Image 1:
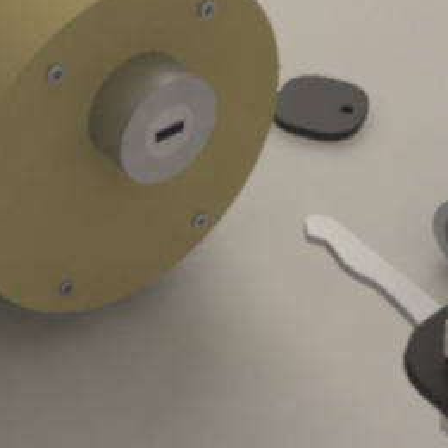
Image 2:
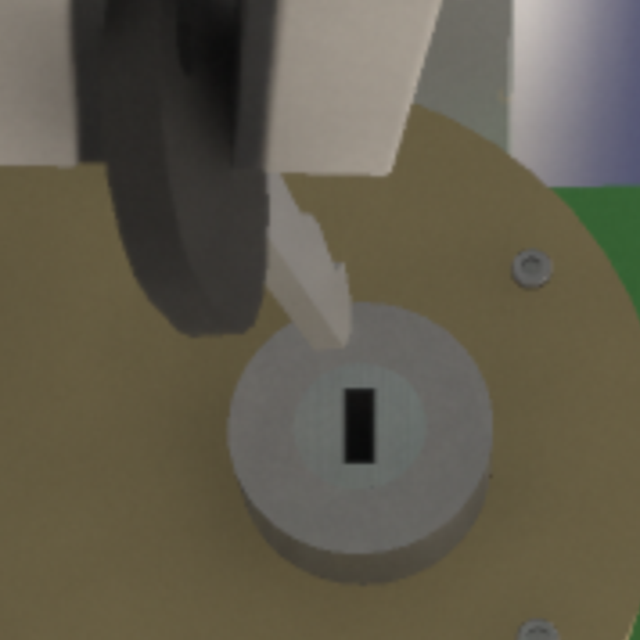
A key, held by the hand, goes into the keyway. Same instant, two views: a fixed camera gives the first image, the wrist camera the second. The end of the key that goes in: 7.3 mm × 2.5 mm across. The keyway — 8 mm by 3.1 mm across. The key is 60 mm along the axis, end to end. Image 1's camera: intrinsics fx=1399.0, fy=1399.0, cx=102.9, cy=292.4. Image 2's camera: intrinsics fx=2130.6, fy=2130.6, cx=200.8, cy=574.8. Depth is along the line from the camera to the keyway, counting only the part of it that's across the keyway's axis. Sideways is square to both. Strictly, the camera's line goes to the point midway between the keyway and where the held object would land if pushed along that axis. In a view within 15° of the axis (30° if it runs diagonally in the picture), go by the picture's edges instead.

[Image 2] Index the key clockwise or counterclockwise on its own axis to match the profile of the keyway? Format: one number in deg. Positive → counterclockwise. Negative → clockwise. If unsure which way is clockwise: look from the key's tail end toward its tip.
-0.6
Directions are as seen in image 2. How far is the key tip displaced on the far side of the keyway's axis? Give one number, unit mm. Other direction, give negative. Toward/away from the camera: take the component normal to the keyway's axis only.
-4.2
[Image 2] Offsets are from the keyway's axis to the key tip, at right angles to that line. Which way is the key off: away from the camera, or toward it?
toward
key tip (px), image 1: [308, 221]
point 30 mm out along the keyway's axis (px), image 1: [258, 201]
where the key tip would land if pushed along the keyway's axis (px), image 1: [184, 125]
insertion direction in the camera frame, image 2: [0.11, 0.25, 0.96]
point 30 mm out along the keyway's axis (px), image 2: [346, 315]
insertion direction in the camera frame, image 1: [-0.58, -0.55, 0.60]
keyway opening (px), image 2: [359, 426]
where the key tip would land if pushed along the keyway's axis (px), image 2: [356, 466]
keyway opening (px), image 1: [169, 131]
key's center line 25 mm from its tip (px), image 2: [268, 214]
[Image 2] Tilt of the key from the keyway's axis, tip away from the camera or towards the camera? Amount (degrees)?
3.7 deg away
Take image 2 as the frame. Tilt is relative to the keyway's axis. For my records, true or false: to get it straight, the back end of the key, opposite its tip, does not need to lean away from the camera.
False
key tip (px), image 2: [336, 316]
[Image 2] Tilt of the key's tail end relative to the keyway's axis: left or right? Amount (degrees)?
8.6 deg left
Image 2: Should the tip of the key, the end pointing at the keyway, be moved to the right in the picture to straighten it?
No
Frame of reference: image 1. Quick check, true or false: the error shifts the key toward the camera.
False
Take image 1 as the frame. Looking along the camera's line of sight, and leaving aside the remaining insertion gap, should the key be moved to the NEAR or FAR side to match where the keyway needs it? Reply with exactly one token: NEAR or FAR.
NEAR
